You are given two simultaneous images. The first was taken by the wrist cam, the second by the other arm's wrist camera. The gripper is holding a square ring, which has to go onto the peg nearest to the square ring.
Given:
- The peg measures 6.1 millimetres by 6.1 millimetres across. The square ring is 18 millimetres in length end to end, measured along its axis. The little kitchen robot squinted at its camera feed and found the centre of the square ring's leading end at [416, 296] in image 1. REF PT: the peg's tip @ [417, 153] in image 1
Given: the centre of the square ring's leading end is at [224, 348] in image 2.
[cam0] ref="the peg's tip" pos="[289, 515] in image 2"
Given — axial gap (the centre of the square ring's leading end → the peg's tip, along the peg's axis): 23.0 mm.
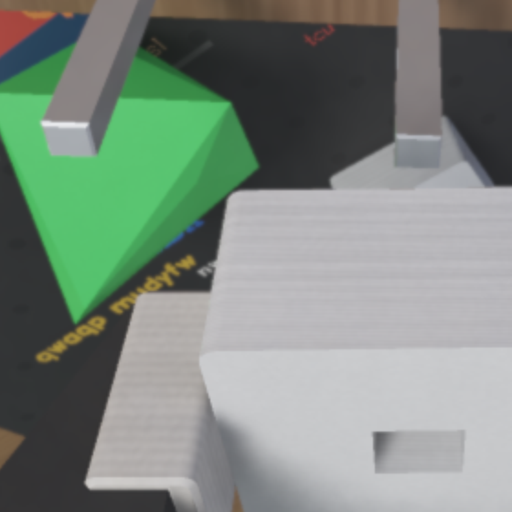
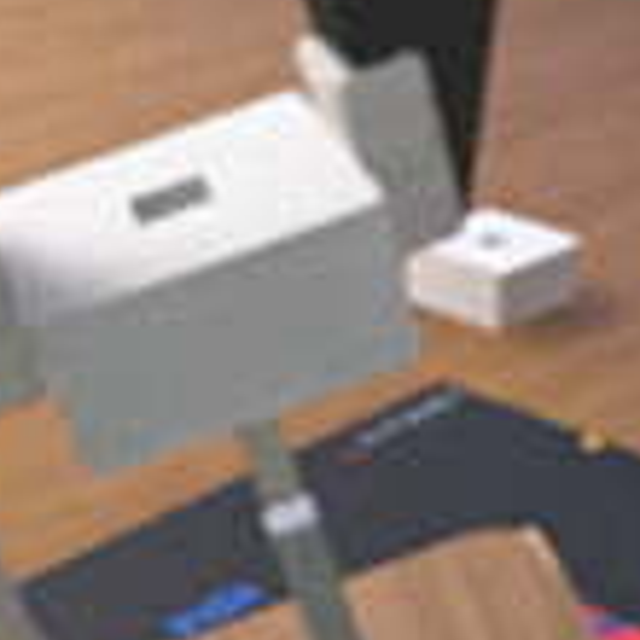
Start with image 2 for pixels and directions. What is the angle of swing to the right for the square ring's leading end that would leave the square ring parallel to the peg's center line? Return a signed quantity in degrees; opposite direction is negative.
1

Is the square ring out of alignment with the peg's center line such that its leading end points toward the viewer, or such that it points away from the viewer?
away

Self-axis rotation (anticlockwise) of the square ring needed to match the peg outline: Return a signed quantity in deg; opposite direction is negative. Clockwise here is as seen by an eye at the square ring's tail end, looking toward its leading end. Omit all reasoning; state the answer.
-3

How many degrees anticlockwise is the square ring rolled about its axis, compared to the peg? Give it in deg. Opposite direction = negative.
3

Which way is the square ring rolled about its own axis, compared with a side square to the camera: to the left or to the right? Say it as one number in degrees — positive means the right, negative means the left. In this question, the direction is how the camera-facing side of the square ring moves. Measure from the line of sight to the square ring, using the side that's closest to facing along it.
3

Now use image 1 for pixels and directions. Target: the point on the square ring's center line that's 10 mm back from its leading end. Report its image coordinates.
[417, 377]

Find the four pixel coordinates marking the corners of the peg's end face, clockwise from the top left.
[395, 136], [442, 138], [439, 170], [393, 169]

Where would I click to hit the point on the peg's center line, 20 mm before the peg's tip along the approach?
[417, 276]

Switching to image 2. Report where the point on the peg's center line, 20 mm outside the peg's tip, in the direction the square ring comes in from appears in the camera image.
[235, 372]

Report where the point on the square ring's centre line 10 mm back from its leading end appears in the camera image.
[196, 269]

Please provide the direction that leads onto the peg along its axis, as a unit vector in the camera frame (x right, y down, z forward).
[0.25, 0.75, 0.62]

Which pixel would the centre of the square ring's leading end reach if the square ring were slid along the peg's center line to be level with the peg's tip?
[288, 514]

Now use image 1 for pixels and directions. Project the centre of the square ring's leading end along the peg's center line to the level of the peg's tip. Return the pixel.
[416, 152]

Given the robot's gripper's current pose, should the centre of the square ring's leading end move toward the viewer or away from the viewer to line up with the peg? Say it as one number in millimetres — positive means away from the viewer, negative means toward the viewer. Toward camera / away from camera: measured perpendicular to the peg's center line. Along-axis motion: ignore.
0
